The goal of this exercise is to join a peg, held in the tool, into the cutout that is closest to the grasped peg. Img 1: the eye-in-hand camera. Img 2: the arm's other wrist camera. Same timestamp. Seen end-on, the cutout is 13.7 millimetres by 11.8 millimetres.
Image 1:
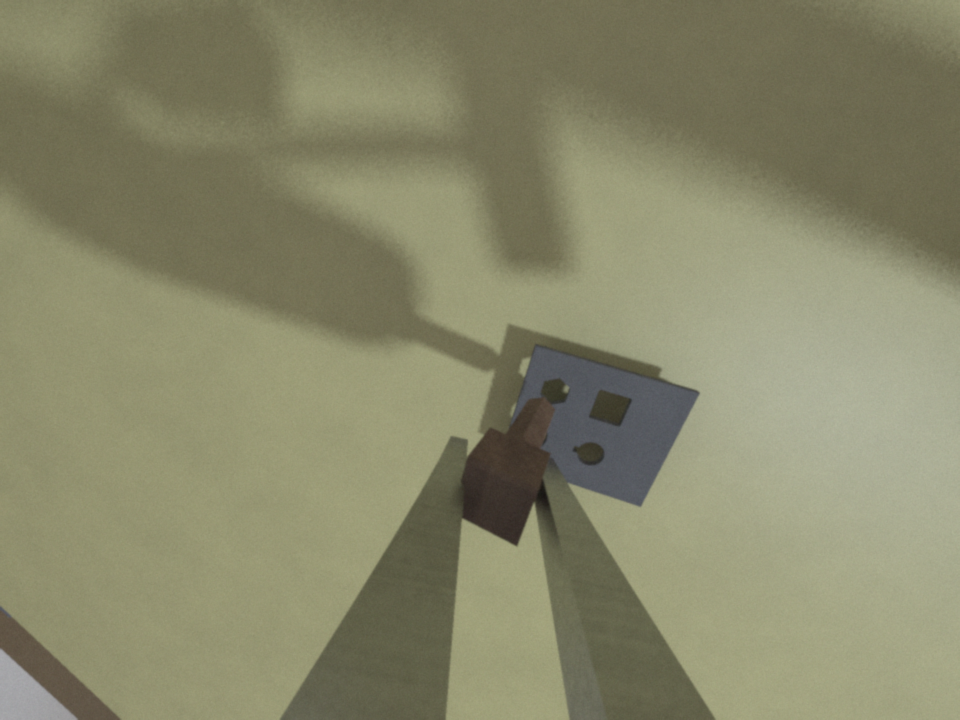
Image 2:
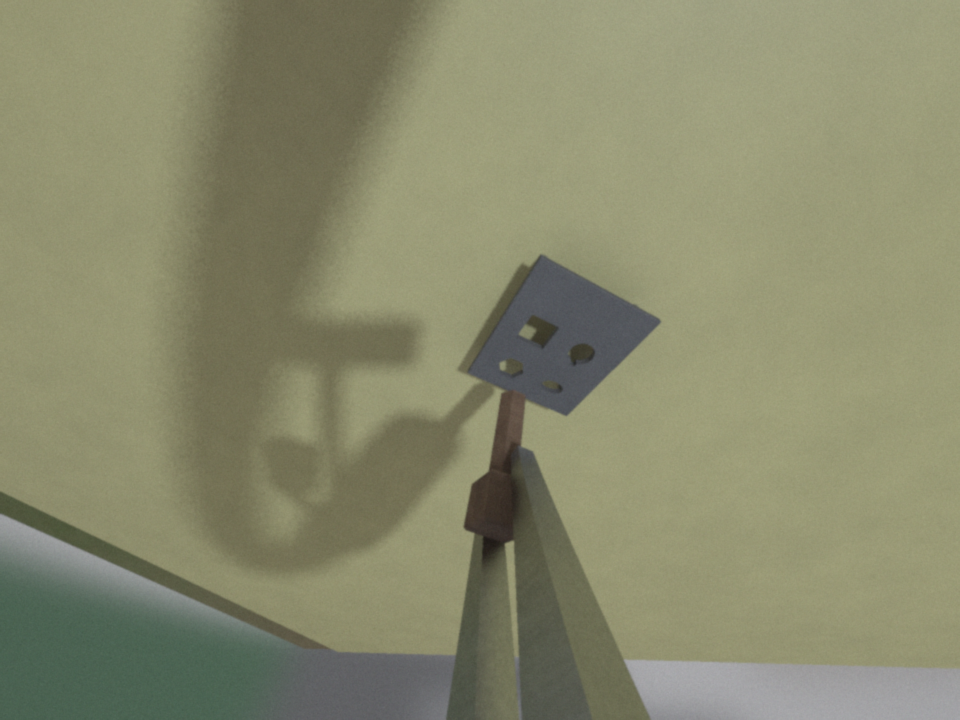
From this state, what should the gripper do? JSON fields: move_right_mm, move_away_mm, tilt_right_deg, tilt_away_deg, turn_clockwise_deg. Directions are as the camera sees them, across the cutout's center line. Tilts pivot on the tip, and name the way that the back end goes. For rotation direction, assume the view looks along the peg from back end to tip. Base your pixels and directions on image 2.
{"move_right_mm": -1.6, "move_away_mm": -6.9, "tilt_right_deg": 5, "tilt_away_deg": -9, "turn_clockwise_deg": 0}
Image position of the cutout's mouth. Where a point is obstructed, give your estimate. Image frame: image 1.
(554, 391)
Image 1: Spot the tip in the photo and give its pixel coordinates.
(539, 411)
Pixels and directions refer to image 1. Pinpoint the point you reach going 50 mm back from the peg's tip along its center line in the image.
(504, 479)
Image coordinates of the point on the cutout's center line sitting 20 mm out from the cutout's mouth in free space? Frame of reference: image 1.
(555, 411)
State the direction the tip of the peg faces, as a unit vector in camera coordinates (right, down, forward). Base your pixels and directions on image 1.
[0.36, -0.24, 0.90]
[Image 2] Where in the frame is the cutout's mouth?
(511, 368)
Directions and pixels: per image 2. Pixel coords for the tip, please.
(513, 398)
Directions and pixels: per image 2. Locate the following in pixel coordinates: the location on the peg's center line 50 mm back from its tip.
(499, 502)
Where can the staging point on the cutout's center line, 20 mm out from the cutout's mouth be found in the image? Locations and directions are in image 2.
(510, 396)
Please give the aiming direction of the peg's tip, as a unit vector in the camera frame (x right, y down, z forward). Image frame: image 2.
[0.17, -0.72, 0.67]
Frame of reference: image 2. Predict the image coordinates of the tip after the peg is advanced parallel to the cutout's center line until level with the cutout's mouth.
(513, 379)
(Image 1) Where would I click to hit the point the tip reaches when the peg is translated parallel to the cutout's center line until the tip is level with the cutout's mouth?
(540, 397)
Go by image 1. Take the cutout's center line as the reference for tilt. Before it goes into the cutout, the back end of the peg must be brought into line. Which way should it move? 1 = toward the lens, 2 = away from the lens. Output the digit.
2
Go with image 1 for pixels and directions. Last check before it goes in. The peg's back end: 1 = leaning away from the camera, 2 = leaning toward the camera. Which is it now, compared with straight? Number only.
2
